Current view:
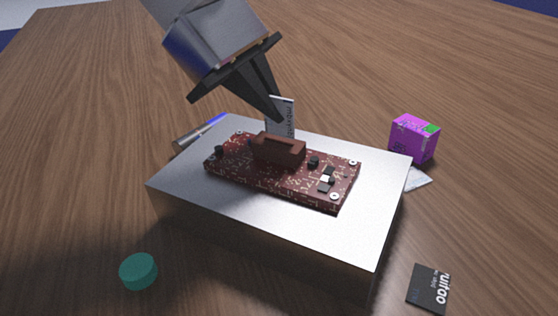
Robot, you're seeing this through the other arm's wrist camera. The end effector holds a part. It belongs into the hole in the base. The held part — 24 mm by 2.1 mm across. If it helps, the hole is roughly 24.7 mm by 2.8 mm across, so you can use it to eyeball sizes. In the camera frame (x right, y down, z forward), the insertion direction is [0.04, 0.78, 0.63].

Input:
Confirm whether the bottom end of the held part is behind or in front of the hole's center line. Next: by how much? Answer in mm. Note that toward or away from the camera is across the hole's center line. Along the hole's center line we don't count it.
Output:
Behind, 1.5 mm
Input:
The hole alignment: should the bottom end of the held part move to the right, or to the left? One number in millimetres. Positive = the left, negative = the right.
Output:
1.4
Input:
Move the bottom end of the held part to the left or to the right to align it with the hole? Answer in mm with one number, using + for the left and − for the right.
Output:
1.4
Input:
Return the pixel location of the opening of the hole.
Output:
(278, 141)
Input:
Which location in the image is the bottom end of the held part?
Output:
(279, 135)
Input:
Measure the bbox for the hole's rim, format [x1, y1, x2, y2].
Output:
[263, 137, 293, 146]
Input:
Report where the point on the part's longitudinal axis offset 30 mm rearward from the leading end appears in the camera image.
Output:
(277, 99)
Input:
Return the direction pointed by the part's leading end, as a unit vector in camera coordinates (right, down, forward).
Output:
[0.04, 0.78, 0.63]
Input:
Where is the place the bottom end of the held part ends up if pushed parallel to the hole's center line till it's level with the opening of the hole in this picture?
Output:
(280, 140)
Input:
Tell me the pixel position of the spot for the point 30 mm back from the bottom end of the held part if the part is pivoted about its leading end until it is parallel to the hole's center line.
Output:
(277, 99)
